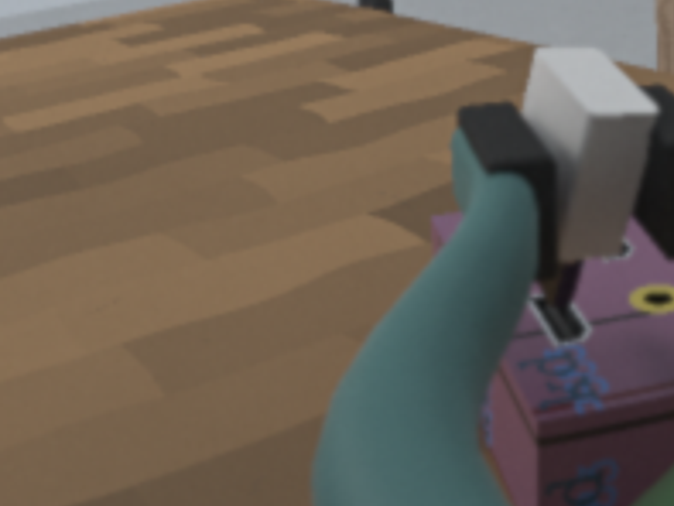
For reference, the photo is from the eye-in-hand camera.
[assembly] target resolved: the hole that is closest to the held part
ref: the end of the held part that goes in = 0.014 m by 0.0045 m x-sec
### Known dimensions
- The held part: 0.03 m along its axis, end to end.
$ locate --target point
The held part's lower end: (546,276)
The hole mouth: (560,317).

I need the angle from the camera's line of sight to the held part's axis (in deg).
54.8
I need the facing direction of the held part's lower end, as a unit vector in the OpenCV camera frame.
[-0.09, 0.91, 0.40]
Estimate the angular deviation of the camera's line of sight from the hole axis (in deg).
61.0
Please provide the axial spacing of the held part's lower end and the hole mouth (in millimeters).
8.7
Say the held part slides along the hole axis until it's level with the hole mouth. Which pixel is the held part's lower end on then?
(547,331)
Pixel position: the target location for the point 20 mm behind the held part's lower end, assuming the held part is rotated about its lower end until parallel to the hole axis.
(543,138)
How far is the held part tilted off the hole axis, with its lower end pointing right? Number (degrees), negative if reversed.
-12.7
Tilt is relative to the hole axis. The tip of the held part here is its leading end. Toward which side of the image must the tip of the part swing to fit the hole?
Right
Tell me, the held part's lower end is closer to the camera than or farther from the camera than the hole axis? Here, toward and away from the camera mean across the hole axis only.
Closer
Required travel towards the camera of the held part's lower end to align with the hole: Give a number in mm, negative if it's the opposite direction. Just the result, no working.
-4.1
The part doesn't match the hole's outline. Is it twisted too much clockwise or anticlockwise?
anticlockwise
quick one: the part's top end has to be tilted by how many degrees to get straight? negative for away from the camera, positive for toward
-9.4°
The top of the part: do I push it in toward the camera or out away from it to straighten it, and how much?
Out away from the camera, 9.4 degrees
